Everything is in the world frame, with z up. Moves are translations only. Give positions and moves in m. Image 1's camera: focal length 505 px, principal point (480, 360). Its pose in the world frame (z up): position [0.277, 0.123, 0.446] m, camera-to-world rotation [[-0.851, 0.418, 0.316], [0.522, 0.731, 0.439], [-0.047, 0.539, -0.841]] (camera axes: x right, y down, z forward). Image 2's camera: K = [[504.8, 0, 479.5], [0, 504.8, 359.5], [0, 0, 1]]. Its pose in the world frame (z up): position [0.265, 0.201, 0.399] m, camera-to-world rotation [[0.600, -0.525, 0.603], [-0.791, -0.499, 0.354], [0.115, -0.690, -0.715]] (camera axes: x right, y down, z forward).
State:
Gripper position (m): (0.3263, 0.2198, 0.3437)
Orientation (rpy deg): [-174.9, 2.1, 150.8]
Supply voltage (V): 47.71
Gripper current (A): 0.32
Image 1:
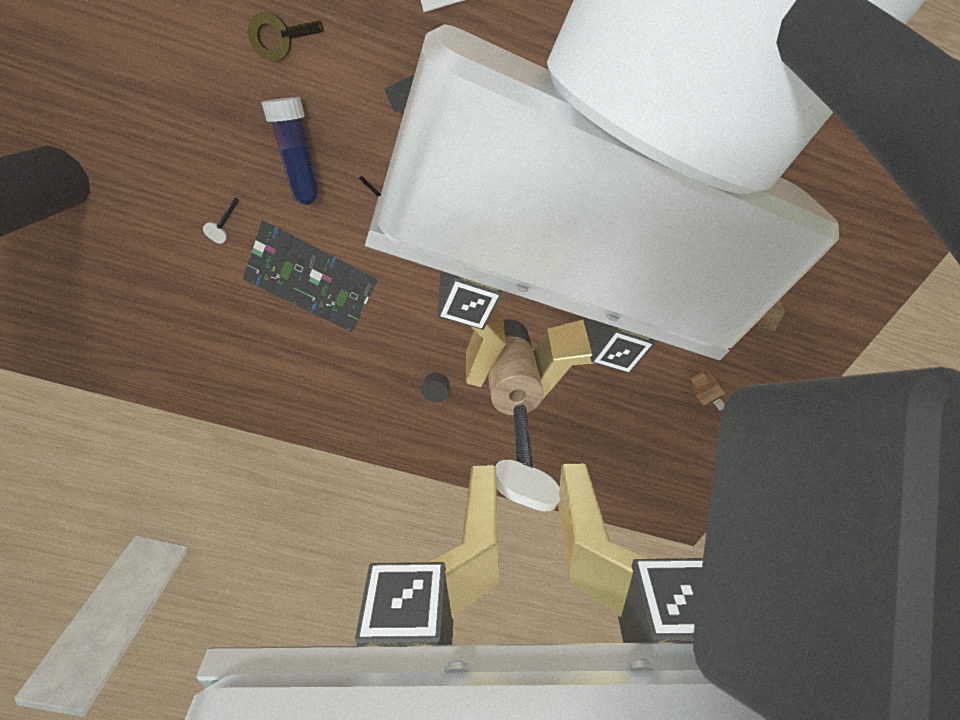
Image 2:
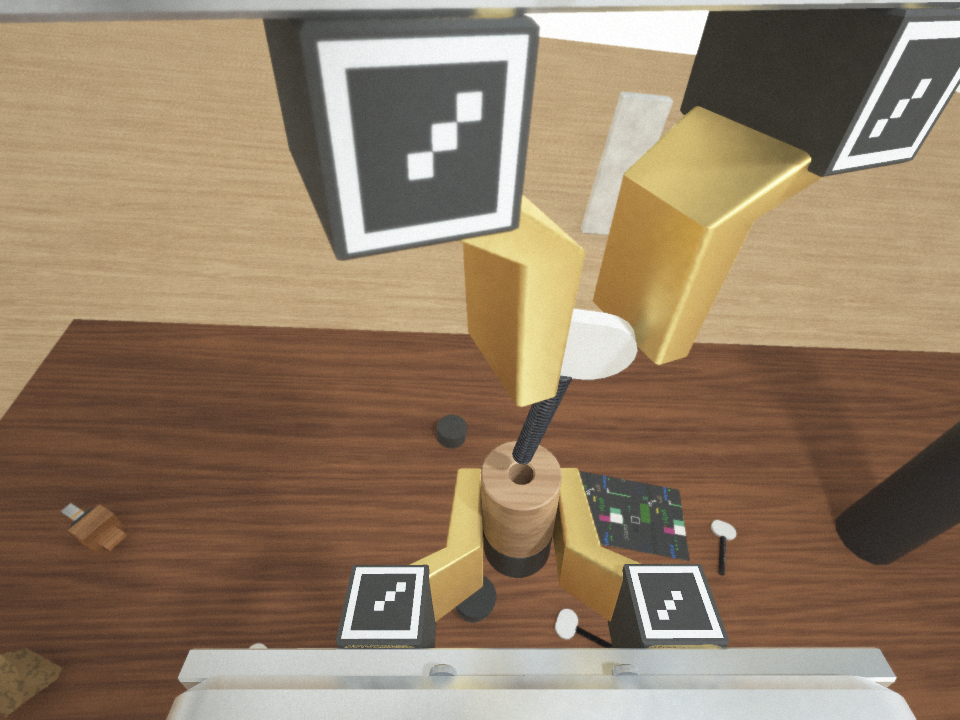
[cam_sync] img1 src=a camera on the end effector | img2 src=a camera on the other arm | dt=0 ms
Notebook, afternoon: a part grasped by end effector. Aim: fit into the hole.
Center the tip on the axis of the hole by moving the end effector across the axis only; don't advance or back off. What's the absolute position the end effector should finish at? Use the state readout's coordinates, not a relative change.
(0.3262, 0.2197, 0.3437)
